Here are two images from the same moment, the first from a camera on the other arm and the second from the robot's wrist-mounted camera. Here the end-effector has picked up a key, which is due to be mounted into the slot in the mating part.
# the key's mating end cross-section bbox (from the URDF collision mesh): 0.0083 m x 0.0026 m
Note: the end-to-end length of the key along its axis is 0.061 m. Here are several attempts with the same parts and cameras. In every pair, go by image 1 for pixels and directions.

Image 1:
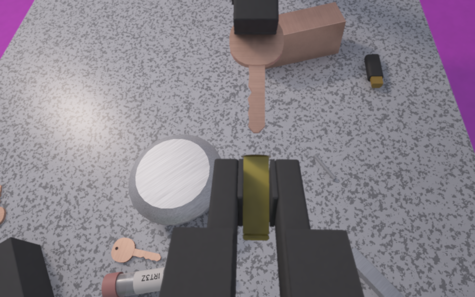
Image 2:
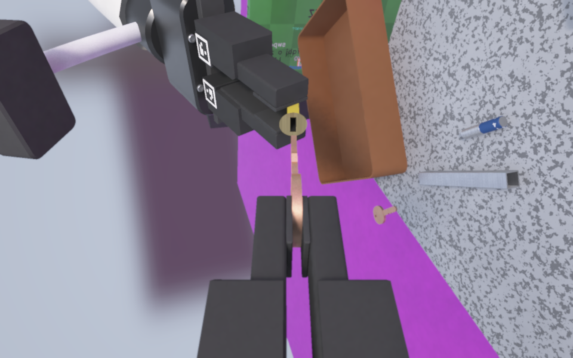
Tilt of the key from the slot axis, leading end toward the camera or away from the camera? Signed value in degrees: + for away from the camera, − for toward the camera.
0.0
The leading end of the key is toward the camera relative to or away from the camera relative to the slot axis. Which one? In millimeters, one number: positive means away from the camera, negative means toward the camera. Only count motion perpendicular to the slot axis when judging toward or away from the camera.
0
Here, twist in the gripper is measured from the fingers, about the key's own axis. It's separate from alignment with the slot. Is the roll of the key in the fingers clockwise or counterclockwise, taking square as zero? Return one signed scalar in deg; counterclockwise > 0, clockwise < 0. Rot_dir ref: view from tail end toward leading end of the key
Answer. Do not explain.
0.0
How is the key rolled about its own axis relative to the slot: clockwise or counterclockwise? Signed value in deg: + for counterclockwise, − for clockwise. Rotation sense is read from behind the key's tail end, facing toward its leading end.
0.0
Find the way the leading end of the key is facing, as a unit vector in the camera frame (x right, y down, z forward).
[-0.01, 0.98, -0.18]

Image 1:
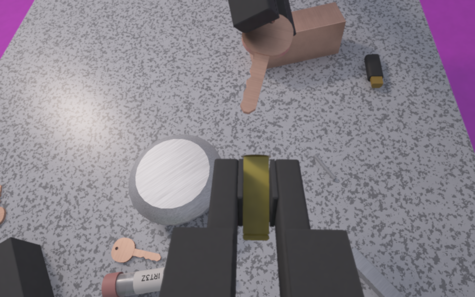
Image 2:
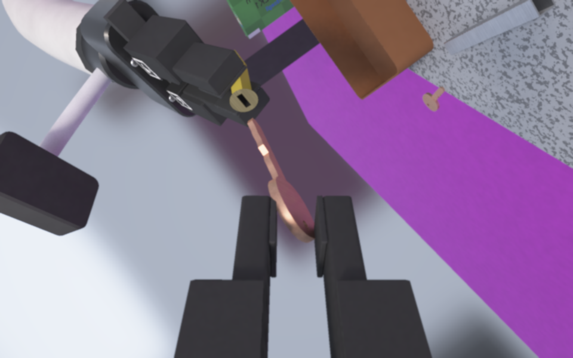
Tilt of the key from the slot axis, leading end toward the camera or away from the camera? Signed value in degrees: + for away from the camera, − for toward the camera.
-6.8
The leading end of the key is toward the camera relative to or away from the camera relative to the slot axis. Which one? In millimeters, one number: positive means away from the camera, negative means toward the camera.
+4
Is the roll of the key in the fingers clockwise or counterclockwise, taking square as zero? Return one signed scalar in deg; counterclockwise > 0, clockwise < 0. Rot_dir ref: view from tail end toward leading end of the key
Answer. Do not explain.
+27.8
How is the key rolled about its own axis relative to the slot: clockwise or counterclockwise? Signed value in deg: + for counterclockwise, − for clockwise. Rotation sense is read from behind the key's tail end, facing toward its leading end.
+2.2
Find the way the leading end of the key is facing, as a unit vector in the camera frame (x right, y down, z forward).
[-0.25, 0.93, -0.28]
